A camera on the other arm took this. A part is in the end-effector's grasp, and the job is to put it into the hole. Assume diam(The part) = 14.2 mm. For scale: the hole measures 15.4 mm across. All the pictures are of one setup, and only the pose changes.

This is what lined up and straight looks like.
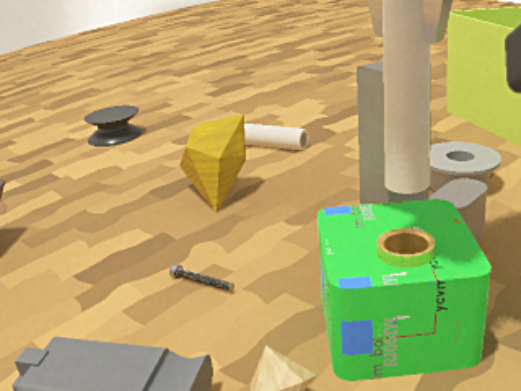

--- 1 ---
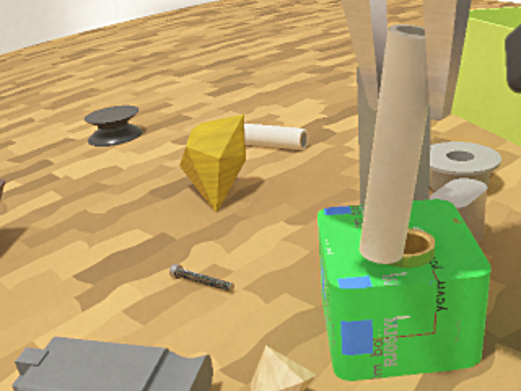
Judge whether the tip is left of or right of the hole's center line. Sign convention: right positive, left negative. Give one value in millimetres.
-8
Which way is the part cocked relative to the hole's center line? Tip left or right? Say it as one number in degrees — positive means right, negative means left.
-7.8
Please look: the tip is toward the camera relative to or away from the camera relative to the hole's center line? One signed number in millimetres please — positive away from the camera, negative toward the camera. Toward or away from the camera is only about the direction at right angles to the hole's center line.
-11
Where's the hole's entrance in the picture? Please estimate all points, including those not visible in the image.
[406, 241]

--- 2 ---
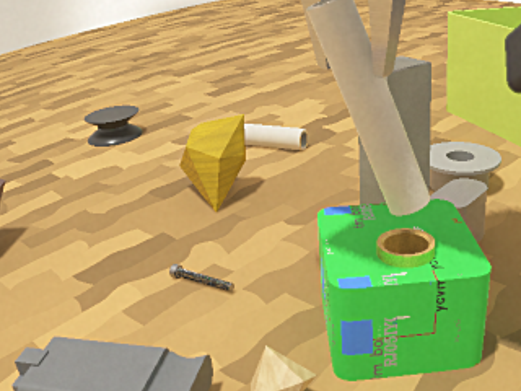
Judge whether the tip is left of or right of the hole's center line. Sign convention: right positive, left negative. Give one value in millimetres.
1
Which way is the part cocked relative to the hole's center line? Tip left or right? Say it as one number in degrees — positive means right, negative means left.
19.9
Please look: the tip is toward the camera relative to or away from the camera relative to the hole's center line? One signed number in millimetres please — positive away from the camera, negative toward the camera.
2
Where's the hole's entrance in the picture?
[406, 241]

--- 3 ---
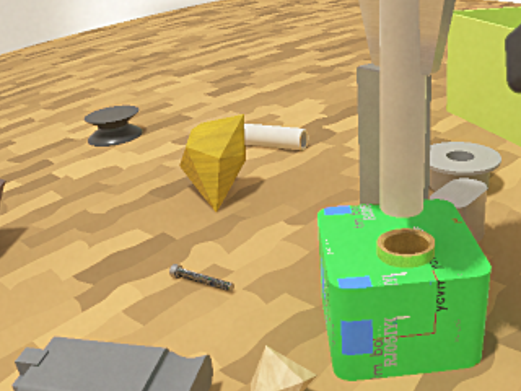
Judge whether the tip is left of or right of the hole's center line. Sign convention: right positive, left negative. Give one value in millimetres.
-2
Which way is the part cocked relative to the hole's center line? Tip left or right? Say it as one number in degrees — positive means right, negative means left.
-0.5
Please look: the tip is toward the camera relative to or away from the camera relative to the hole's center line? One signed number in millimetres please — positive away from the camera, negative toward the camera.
3
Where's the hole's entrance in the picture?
[406, 241]

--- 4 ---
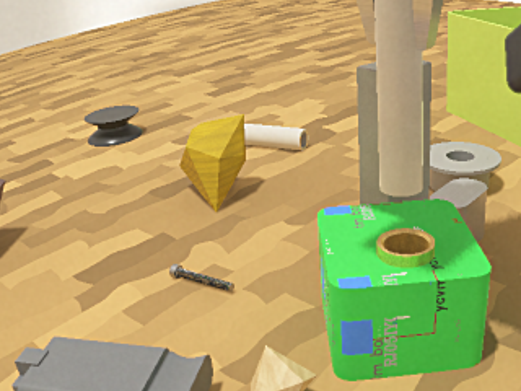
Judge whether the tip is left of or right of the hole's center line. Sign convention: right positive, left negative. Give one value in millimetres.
-2
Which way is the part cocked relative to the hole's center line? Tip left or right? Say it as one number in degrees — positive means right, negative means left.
0.7
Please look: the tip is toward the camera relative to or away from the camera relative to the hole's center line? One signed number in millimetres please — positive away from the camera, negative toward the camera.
4
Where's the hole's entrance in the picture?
[406, 241]

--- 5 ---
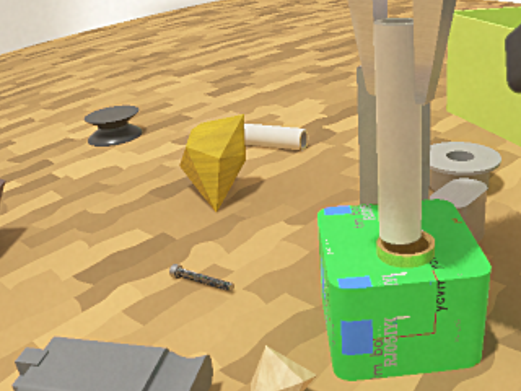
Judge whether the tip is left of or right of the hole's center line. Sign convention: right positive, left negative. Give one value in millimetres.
-2
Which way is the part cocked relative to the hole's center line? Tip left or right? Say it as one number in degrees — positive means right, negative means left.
0.7
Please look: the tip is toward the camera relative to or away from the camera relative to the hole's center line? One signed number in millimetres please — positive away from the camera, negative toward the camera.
2
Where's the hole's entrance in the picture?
[406, 241]

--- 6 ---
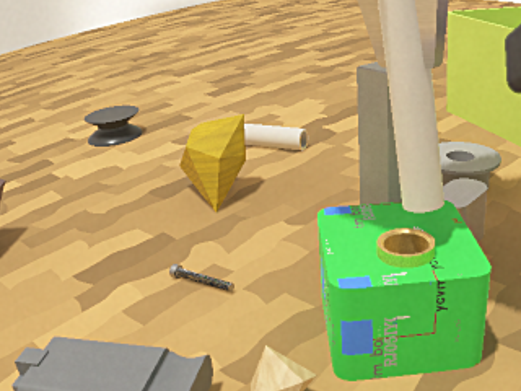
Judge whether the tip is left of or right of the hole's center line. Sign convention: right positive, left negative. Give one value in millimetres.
6
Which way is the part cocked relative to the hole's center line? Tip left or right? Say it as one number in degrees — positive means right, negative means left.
6.4
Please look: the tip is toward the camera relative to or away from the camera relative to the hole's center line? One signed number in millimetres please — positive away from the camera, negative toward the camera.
8
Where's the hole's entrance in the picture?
[406, 241]

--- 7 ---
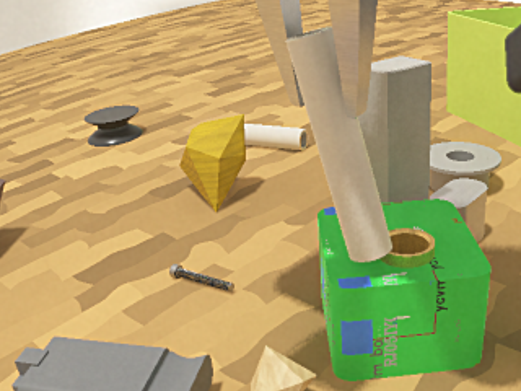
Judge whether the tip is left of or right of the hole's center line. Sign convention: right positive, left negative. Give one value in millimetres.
-12
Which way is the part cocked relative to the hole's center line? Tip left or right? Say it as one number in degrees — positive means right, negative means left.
13.6
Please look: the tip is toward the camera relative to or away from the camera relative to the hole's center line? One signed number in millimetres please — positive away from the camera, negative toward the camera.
-10
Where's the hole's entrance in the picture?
[406, 241]
